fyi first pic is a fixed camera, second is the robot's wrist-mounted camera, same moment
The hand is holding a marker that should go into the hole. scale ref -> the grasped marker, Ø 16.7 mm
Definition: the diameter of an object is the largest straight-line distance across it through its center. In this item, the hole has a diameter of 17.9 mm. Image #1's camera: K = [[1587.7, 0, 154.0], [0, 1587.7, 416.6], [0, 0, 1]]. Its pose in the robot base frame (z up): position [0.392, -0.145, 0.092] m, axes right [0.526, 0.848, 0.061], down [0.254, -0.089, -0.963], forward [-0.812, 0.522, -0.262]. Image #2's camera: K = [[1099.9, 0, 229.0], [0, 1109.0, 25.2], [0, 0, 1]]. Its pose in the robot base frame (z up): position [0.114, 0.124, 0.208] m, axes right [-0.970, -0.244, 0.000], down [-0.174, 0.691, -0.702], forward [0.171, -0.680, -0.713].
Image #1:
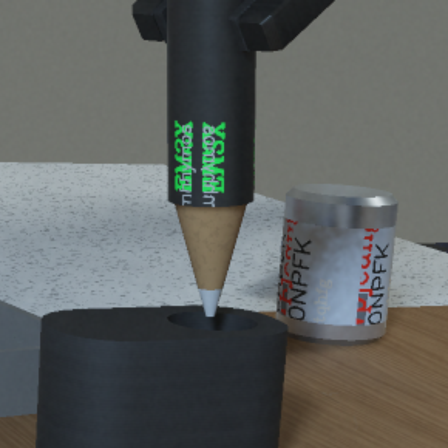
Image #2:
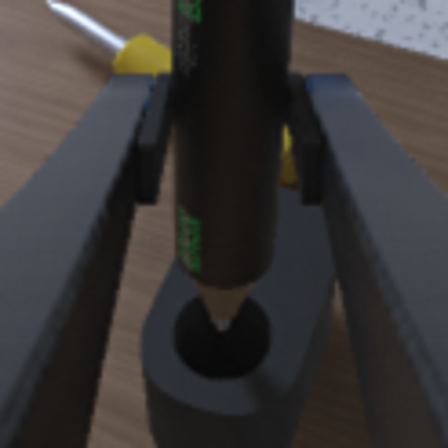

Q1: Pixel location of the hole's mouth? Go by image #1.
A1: (212, 321)
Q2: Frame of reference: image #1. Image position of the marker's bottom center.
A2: (210, 315)
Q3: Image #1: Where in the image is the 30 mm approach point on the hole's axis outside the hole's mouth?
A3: (223, 167)
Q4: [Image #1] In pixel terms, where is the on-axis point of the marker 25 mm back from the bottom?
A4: (210, 188)
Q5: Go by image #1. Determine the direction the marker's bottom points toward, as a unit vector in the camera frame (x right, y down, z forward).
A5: [0.01, 0.95, 0.30]
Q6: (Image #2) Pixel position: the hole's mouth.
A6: (222, 333)
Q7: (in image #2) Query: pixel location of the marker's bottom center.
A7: (222, 326)
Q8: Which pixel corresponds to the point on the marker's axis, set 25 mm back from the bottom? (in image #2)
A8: (225, 238)
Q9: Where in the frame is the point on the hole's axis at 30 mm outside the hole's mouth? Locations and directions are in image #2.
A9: (221, 238)
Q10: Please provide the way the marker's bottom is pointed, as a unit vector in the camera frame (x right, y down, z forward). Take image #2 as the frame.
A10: [-0.02, 0.75, 0.66]
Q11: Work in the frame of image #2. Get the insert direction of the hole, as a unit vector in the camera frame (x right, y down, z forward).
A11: [0.00, 0.70, 0.71]
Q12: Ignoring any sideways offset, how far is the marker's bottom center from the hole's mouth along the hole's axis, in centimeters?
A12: 0.11 cm
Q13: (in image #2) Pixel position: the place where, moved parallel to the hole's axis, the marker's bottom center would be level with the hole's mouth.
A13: (222, 329)
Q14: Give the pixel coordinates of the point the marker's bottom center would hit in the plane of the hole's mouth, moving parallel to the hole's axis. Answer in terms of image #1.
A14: (209, 321)
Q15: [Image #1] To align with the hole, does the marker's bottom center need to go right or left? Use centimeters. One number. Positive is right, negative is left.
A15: 0.05
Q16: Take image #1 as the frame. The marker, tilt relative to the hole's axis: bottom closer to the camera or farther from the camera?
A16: Farther
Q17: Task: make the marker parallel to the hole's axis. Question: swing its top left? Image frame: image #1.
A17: No
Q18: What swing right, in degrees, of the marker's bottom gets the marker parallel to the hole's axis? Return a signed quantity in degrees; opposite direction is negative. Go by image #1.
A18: -4
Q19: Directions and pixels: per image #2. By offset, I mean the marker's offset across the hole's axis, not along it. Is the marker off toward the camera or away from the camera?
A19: away from the camera
